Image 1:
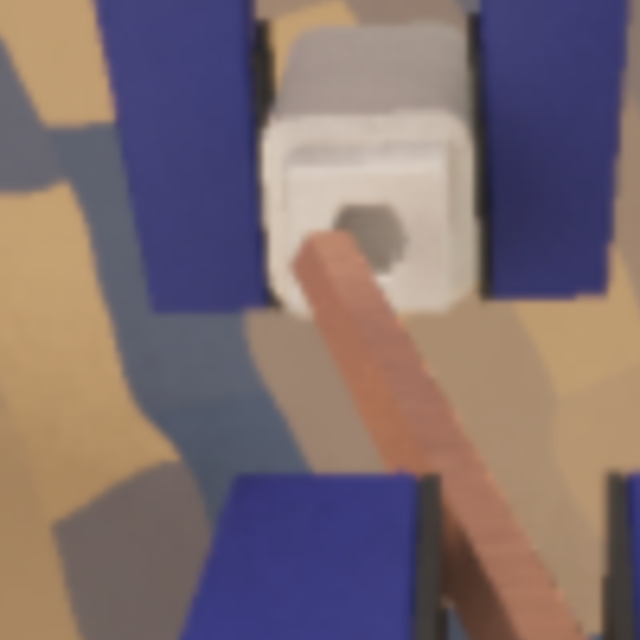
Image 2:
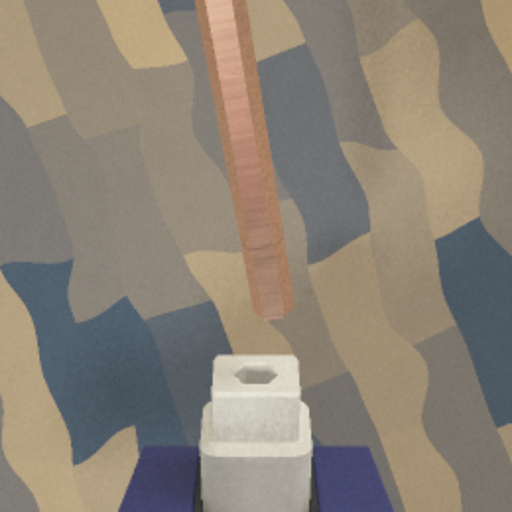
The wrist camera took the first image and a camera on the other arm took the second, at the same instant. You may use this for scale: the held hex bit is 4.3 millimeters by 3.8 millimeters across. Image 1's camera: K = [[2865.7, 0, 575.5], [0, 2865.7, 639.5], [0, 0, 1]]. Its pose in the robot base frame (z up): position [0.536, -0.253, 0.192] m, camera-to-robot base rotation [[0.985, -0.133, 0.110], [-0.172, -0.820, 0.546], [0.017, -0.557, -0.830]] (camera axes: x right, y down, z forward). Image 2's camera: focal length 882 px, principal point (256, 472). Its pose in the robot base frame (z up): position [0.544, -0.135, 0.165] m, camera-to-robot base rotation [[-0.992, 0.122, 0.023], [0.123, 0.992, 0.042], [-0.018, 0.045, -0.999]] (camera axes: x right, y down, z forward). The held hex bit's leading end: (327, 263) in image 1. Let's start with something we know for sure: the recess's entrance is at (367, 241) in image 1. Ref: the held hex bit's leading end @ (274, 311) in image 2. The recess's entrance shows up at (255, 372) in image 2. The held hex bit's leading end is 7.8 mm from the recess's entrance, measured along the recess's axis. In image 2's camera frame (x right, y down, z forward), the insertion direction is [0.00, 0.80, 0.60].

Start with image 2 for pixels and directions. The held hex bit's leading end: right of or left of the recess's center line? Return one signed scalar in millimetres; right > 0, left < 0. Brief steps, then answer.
Tip at (274, 311), recess at (255, 372)
Gap along the axis ≈ 7.8 mm
Pushed straight in, it lands at (273, 376)
Its miss has a component of 18.0 px right
Scale that way ≈ 9.1 px/mm
Offset = 18.0 / 9.1 = 2.0 mm
=> 2.0
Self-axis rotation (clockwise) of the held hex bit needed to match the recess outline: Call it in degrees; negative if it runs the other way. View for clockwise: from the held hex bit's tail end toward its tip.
-1
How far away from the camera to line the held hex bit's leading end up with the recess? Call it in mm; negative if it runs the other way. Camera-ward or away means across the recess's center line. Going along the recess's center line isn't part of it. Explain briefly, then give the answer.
Image 2: tip at (274, 311), recess at (255, 372)
Image 1: tip at (327, 263), recess at (367, 241)
Let g be the gap along the axis, d the offset away from image 2's camera, and s the offset to the right in image 2
s ≈ 2.0 mm
In image 2 it looks 6.3 mm out along the axis: 0.87 g + 0.5 d - 0.01 s = 6.3
In image 1 it looks 1.4 mm out along the axis: 0.25 g + 0.96 d + 0.14 s = 1.4
Solving: g = 7.8 mm, d = -0.9 mm
=> 0.9
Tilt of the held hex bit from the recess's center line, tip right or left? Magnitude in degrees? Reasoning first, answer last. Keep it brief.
Tip at (274, 311)
20 mm back along its center line: (240, 114)
If it were straight, that would be at (277, 110)
The difference has a component of 37.4 px left
At about 11.01 px/mm, that's 37.4 / 11.01 = 3.4 mm
Its tail end leans asin(3.4 / 20) = 10° that way, so its tip points right
=> Right, 10°
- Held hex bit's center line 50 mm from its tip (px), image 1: (493, 575)
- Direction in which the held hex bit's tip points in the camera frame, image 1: [-0.21, -0.37, 0.91]
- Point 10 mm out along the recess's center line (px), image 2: (255, 288)
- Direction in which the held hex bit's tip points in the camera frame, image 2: [0.17, 0.79, 0.59]
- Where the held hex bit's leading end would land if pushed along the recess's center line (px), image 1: (332, 228)
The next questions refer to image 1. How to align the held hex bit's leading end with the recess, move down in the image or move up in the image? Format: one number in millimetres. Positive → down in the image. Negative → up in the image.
0.8
